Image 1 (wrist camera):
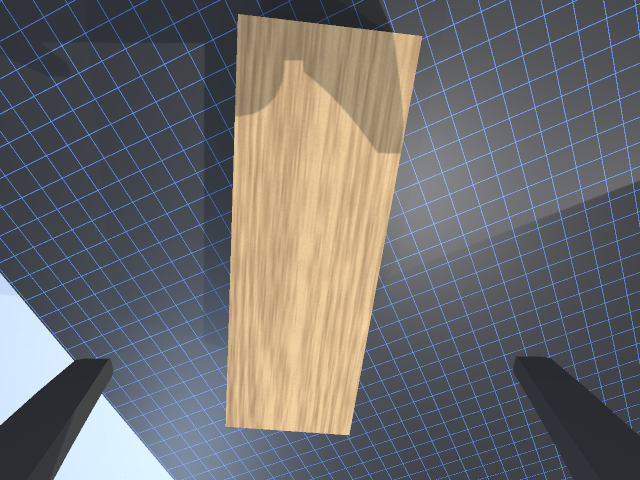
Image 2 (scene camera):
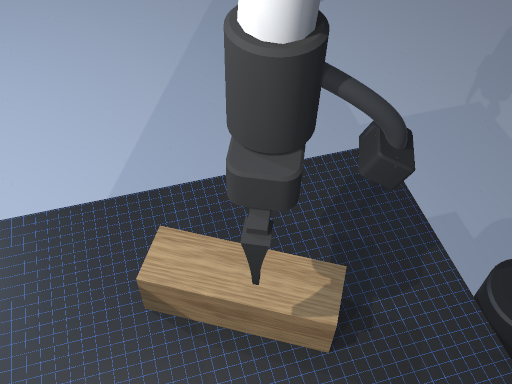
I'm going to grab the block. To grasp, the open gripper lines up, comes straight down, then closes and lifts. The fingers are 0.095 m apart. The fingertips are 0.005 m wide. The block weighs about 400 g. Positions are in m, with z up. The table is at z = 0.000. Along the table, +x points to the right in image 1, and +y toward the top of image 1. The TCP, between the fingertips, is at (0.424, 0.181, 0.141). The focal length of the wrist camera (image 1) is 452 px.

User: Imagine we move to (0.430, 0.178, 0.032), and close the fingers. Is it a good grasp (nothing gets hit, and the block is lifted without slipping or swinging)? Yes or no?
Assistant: Yes

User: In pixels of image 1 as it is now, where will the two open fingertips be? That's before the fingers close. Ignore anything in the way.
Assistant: (221, 212) and (428, 212)

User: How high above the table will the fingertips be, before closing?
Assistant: 0.032 m

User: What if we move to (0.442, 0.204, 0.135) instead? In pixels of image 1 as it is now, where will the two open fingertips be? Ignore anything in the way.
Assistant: (182, 268) and (598, 268)

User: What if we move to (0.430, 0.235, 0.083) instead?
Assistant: (174, 97) and (485, 98)
